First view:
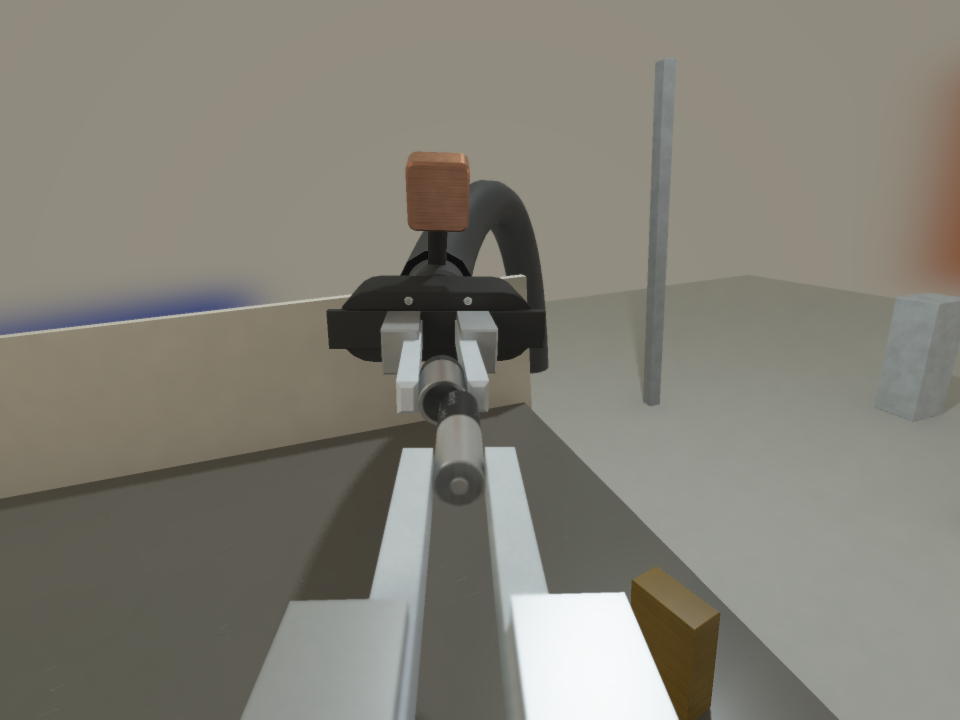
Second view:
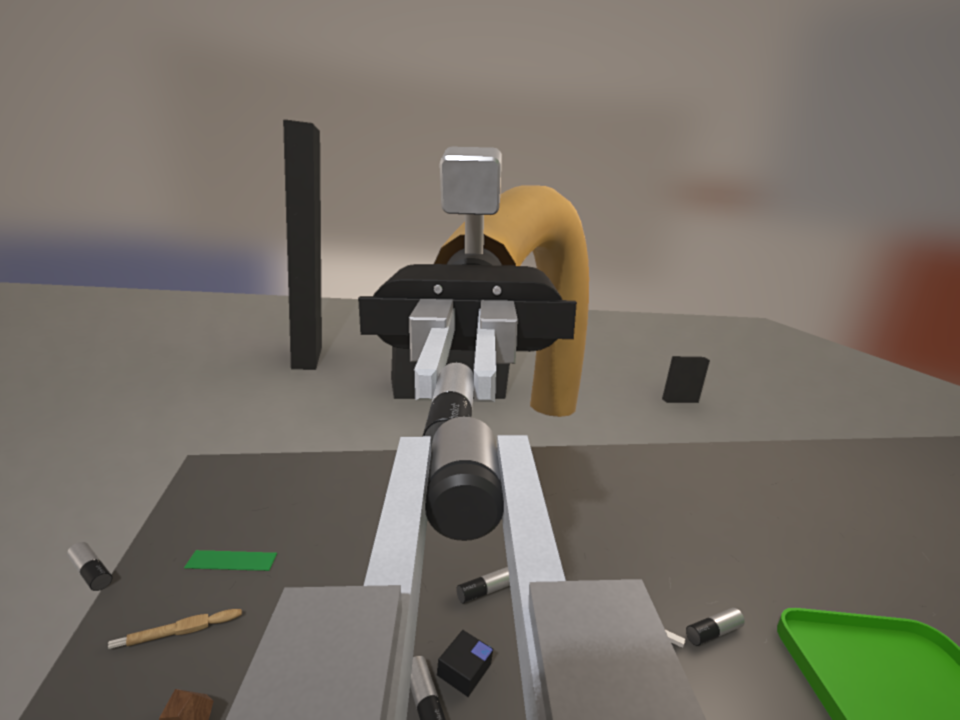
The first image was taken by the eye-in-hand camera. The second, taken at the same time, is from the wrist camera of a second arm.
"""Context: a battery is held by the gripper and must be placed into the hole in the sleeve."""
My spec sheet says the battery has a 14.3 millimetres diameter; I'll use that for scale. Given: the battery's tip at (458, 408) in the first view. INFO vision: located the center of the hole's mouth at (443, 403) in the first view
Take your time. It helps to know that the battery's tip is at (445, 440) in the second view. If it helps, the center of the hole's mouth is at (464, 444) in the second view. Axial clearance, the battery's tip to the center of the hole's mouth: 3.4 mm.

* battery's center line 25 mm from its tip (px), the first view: (459, 440)
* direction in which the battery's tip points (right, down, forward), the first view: [-0.04, -0.31, 0.95]
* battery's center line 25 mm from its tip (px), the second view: (451, 405)
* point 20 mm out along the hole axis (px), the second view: (463, 415)
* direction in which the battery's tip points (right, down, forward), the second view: [-0.02, 0.33, -0.94]
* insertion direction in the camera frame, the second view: [0.03, 0.33, -0.94]
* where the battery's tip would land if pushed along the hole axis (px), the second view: (445, 446)
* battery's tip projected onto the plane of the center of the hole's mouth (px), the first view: (458, 404)
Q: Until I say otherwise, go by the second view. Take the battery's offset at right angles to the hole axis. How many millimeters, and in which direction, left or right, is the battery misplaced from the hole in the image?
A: 5.5 mm, left
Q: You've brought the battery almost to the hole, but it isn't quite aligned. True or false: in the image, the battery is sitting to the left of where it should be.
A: True
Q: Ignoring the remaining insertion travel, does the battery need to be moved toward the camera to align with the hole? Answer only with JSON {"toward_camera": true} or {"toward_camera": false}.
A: {"toward_camera": true}
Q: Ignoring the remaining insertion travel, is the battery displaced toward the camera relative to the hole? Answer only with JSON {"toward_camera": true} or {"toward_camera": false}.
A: {"toward_camera": false}
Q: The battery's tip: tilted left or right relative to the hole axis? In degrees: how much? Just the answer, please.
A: 3.0° left
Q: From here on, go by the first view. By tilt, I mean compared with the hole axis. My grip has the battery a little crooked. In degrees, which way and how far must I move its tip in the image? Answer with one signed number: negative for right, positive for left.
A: 3.0°
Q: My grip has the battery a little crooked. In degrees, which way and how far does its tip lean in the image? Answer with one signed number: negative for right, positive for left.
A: -3.0°
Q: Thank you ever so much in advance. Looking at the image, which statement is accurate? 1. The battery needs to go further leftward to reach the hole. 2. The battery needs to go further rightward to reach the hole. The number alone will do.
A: 1
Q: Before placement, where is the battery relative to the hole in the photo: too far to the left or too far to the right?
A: It's too far to the right.
